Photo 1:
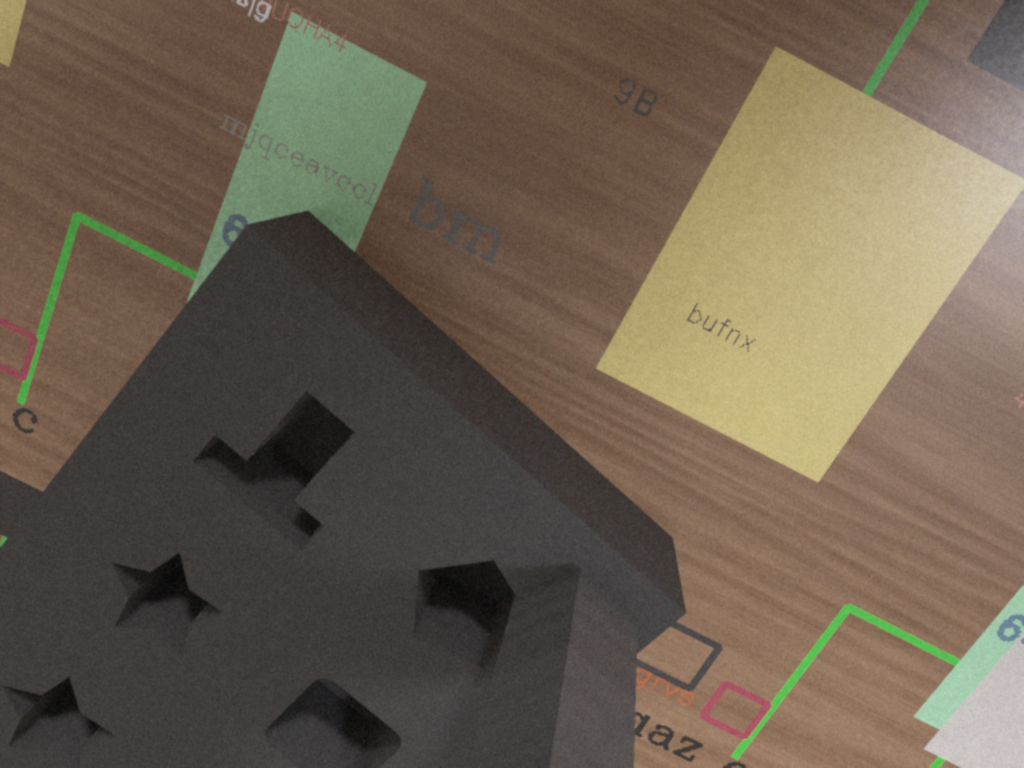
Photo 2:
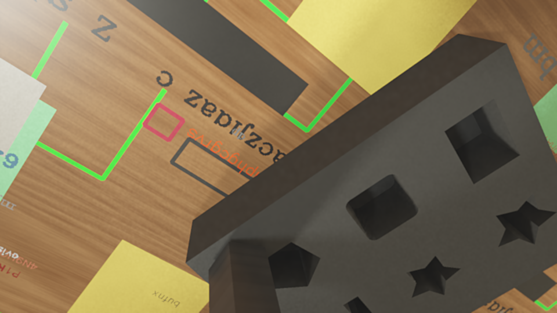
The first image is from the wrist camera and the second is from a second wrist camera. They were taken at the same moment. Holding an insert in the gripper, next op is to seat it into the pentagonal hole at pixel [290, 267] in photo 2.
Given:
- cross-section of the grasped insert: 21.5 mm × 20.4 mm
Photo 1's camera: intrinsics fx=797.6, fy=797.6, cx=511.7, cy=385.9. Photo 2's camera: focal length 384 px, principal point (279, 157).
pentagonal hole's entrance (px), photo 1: (467, 612)
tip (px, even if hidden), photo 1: (573, 621)
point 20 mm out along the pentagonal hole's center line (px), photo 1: (446, 684)
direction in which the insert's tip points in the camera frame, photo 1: [0.16, -0.33, 0.93]
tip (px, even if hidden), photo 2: (240, 264)
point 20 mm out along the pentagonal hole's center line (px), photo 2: (299, 309)
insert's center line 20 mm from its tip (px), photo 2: (245, 304)
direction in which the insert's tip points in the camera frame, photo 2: [-0.17, -0.37, 0.91]
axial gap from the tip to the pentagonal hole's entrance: 0.8 mm
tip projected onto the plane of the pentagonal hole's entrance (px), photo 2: (240, 262)
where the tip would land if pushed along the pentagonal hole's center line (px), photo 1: (574, 619)
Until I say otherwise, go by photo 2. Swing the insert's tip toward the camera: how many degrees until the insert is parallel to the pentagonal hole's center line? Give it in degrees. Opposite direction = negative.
1
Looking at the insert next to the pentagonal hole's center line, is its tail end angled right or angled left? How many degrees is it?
right, 4 degrees
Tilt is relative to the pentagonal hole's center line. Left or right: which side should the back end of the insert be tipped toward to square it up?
Left
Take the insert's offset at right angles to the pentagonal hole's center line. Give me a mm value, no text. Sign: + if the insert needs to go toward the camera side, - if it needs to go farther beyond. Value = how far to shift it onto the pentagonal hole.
-5.7
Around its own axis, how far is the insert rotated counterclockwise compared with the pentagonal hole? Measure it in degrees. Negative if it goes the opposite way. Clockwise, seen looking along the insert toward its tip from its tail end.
19
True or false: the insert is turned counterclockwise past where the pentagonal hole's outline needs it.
True
